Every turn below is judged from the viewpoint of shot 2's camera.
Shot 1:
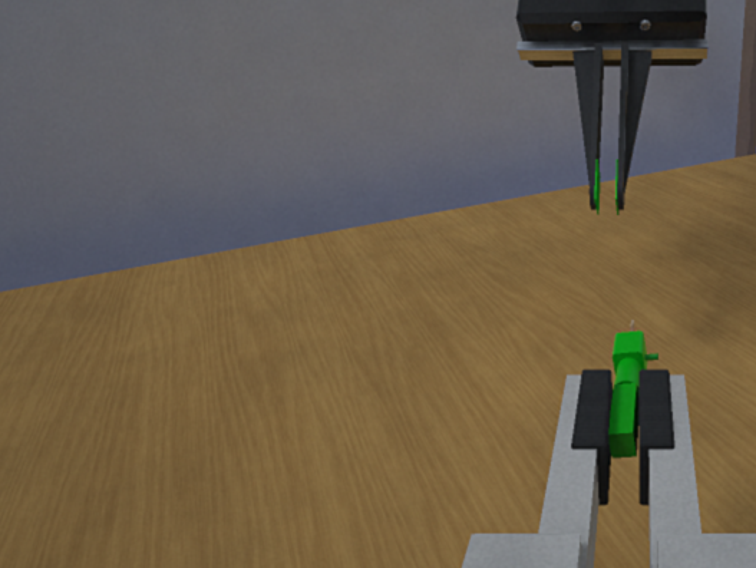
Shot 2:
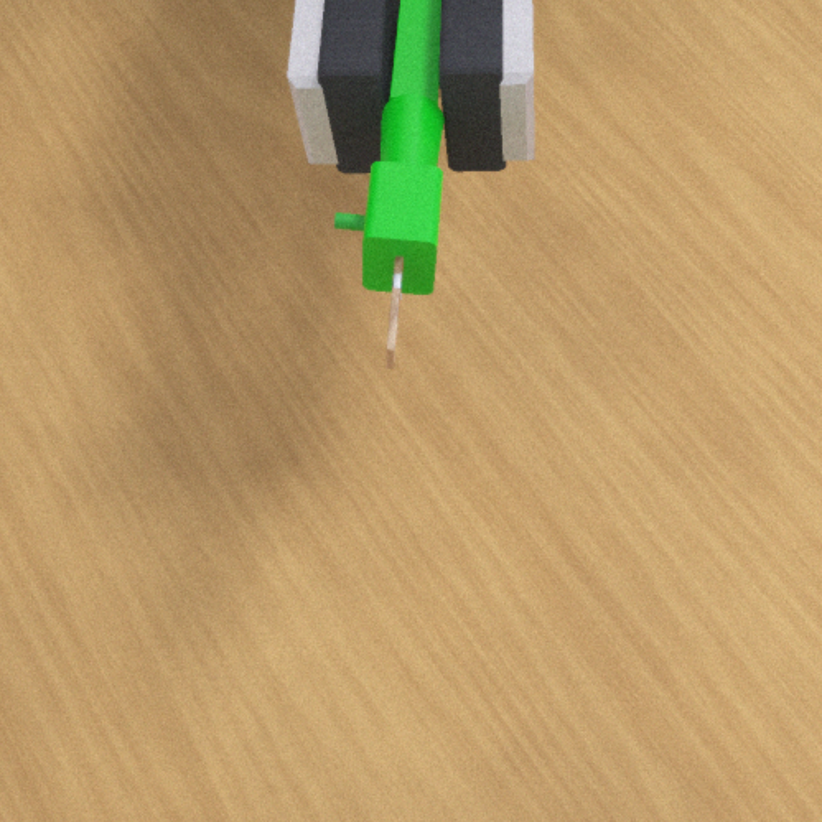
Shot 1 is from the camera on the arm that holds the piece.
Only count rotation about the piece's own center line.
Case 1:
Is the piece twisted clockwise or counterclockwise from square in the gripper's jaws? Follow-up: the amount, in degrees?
7° clockwise
